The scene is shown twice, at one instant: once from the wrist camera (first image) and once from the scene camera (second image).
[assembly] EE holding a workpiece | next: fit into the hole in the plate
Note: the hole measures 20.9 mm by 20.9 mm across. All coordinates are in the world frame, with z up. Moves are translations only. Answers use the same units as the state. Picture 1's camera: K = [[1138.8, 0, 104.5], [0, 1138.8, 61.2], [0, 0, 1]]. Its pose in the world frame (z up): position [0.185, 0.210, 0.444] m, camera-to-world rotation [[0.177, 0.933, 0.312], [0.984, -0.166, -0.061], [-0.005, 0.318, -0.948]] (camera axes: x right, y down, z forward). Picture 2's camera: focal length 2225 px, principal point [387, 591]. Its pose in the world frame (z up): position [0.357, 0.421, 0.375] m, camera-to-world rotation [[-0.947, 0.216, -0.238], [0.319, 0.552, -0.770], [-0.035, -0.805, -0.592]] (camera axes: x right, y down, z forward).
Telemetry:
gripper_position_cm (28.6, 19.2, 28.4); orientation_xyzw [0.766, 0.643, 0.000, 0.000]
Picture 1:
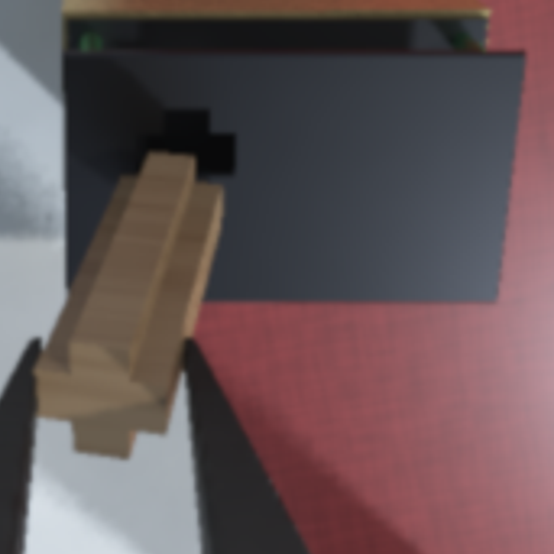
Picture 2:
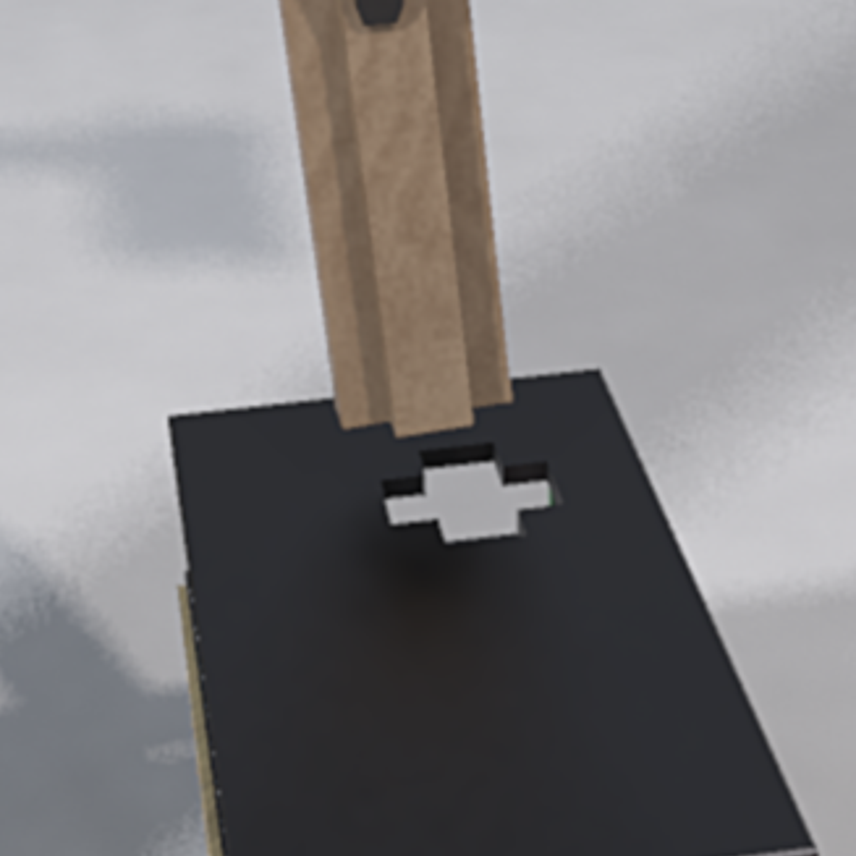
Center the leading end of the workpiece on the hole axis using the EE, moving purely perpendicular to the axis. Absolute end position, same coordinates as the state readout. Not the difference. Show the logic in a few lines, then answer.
Now at (28.6, 19.2, 28.4)
Move by (-0.4, 0.4, 0.0)
x: 28.6 - 0.4 = 28.2
y: 19.2 + 0.4 = 19.6
z: 28.4 + 0.0 = 28.4
So: (28.2, 19.6, 28.4)
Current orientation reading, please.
[0.766, 0.643, 0.000, 0.000]
